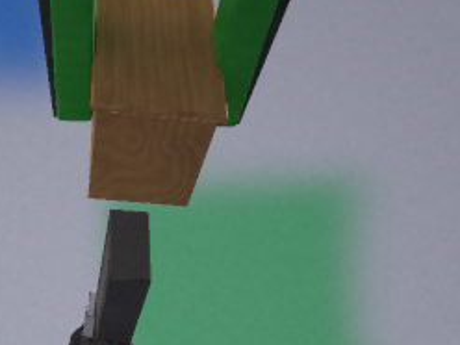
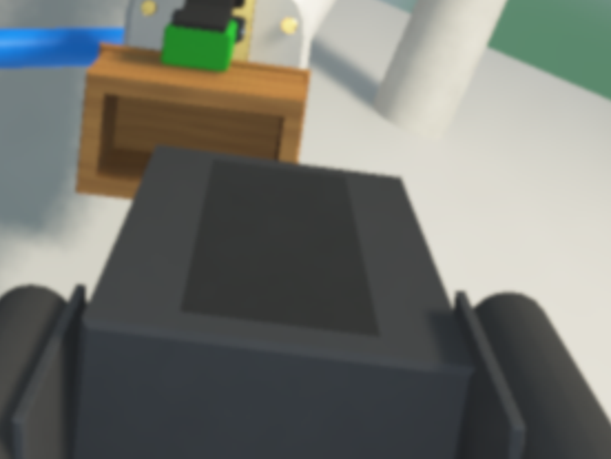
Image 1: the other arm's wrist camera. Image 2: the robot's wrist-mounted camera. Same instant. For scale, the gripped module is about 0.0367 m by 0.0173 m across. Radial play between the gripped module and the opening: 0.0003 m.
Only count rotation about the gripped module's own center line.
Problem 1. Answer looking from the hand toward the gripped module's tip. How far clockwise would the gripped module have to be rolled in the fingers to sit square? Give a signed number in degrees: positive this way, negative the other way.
-7

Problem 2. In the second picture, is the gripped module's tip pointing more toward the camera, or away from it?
away

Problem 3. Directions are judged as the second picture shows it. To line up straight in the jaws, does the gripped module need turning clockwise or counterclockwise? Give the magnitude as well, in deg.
counterclockwise, 7°

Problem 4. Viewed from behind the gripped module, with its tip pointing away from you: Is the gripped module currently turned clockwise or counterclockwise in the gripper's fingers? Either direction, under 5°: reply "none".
clockwise
